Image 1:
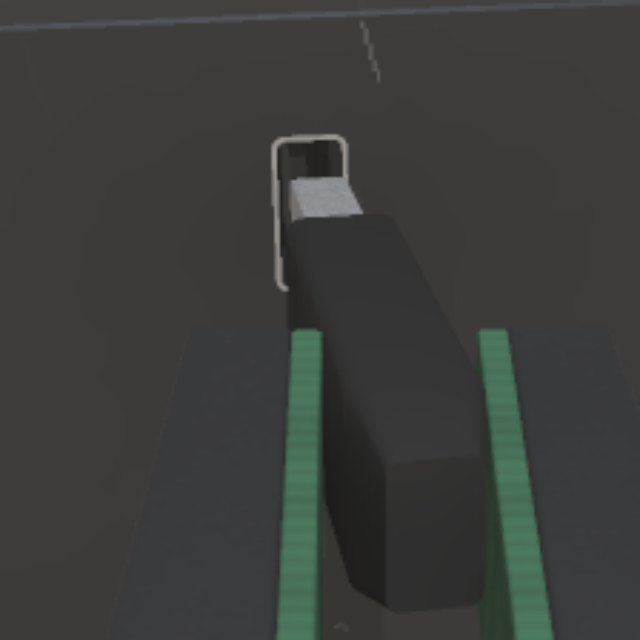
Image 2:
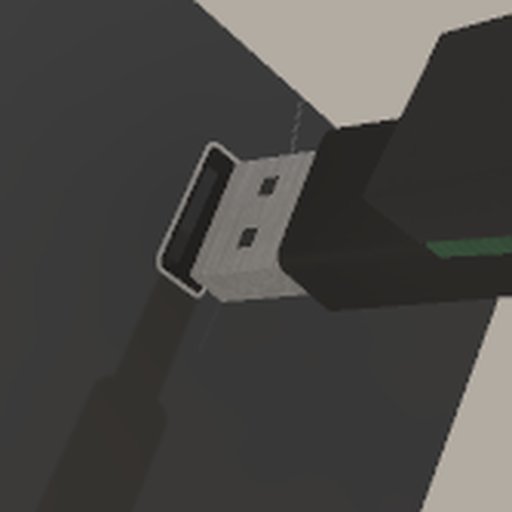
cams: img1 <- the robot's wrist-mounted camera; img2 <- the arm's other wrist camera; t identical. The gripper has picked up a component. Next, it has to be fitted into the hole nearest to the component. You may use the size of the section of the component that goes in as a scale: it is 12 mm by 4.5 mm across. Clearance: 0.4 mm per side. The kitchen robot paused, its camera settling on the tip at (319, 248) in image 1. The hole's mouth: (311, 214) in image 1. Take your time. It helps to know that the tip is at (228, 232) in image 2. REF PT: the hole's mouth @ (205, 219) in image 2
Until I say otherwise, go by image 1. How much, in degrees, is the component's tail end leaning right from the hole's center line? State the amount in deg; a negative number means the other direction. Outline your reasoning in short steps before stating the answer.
Tip at (319, 248)
30 mm back along its center line: (382, 404)
If it were straight, that would be at (360, 426)
The difference has a component of 26.3 px right
At about 15.26 px/mm, that's 26.3 / 15.26 = 1.7 mm
Its tail end leans asin(1.7 / 30) = 3° that way, so its tip points left
So: 3
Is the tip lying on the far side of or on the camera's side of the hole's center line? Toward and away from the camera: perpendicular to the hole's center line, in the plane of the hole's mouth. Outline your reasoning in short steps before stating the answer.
Image 1: tip at (319, 248), hole at (311, 214)
Image 2: tip at (228, 232), hole at (205, 219)
Let g be the gap along the axis, d the offset away from image 1's camera, and s the offset to the right in image 1
s ≈ 0.0 mm
In image 1 it looks 2.8 mm out along the axis: 0.38 g + 0.92 d = 2.8
In image 2 it looks 1.8 mm out along the axis: 0.64 g - 0.35 d + 0.69 s = 1.8
Solving: g = 3.7 mm, d = 1.5 mm
So: Far side
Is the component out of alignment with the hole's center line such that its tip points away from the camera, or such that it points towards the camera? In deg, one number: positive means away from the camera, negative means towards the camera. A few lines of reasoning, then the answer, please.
Tip at (319, 248)
30 mm back along its center line: (382, 404)
If it were straight, that would be at (360, 426)
The difference has a component of 16.1 px towards the camera
At about 13.32 px/mm, that's 16.1 / 13.32 = 1.2 mm
Its tail end leans asin(1.2 / 30) = 2° that way, so its tip points away from the camera
So: 2
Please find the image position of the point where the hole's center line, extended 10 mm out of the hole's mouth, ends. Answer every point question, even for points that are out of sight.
(322, 262)
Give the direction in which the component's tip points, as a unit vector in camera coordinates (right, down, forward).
[-0.17, -0.42, 0.89]
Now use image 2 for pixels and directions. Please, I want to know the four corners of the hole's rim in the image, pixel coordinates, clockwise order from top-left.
(212, 143), (251, 176), (199, 295), (157, 264)
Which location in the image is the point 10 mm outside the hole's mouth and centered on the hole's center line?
(279, 210)
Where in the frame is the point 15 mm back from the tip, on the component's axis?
(353, 217)
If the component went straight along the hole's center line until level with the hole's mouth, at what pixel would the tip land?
(201, 234)
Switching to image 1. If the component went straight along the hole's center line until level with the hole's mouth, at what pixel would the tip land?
(315, 231)
